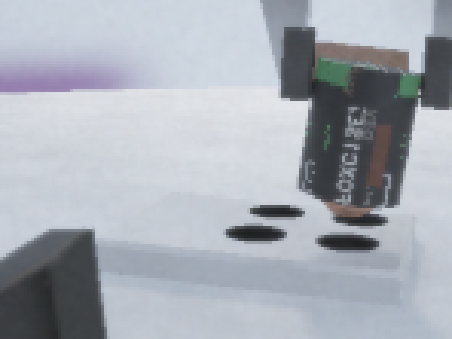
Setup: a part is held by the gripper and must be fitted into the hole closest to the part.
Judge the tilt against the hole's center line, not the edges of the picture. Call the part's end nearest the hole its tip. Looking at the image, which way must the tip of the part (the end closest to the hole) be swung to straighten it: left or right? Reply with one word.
right
